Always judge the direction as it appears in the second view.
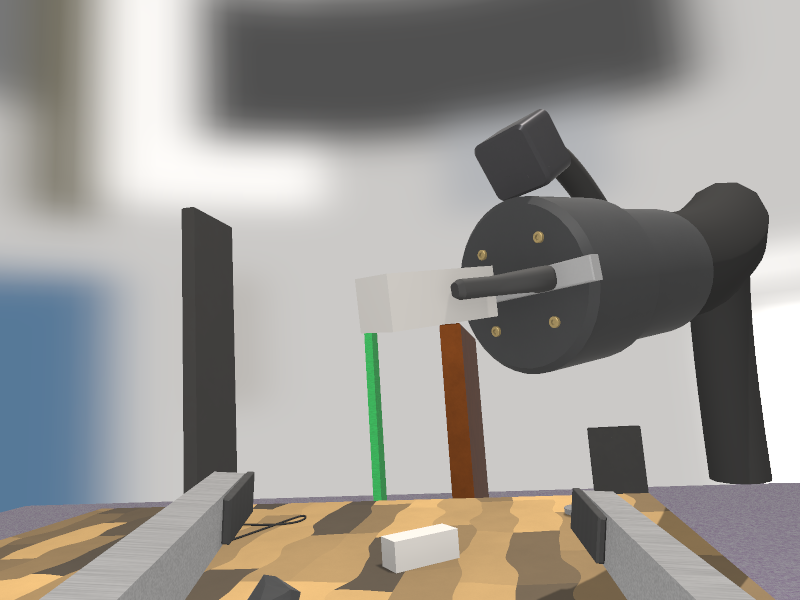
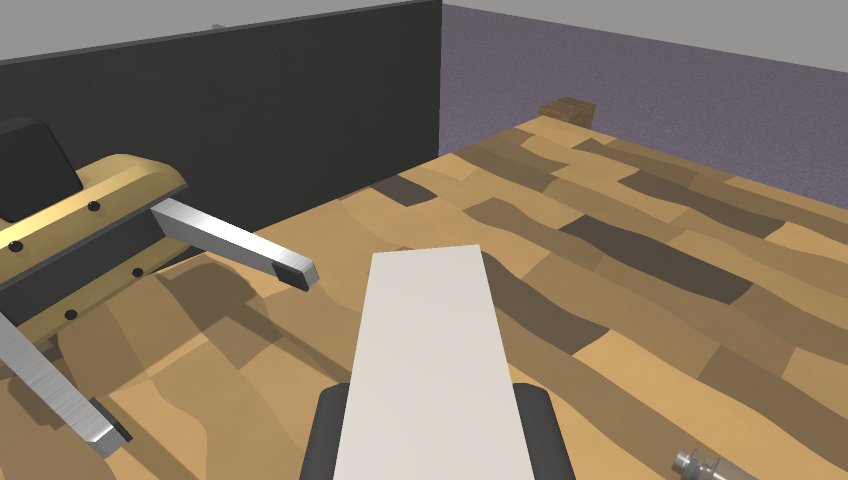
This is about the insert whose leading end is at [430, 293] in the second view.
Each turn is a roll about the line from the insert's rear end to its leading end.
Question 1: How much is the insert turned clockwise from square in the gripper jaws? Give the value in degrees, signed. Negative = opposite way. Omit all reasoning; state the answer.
-5
